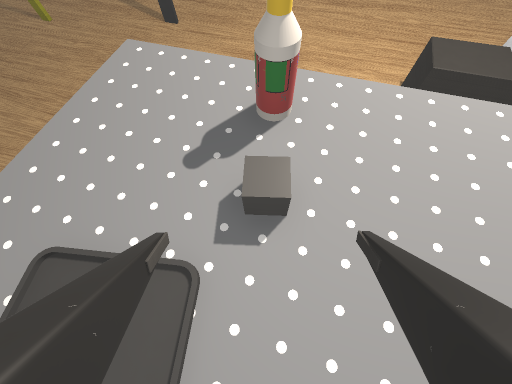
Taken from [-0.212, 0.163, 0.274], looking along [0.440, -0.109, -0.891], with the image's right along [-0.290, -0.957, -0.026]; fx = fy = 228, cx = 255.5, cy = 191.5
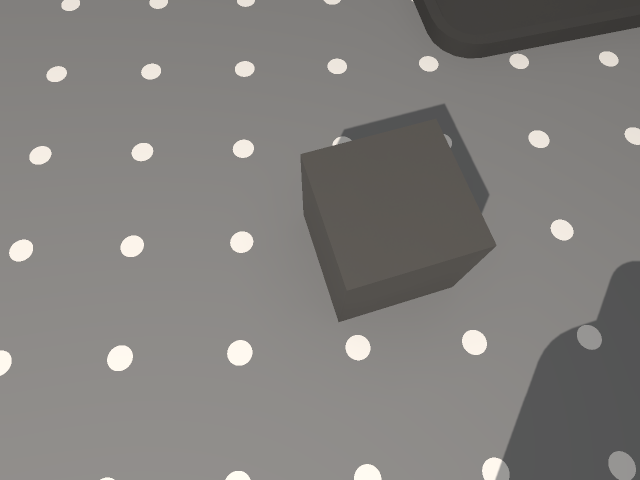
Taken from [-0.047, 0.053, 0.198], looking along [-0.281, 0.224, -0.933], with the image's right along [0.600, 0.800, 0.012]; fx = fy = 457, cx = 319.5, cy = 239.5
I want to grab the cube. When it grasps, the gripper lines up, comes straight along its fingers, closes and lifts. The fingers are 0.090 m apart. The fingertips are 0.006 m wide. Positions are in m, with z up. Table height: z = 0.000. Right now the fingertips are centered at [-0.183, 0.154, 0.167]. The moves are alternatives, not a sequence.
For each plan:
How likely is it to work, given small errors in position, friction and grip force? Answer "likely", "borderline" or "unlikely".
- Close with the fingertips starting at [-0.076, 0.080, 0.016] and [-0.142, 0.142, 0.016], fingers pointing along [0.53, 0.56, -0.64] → unlikely
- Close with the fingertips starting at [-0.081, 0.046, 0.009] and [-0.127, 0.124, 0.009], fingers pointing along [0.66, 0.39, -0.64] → unlikely
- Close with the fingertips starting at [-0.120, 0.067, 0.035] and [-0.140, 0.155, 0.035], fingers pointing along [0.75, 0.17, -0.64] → unlikely
